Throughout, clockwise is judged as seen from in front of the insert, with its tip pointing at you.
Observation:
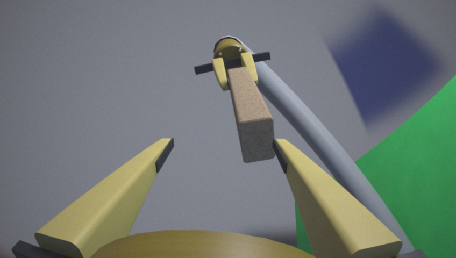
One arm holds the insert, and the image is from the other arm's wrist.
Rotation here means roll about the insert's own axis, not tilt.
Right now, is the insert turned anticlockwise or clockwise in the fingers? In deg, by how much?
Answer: clockwise, 3°
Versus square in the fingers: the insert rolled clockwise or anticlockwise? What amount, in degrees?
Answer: clockwise, 3°
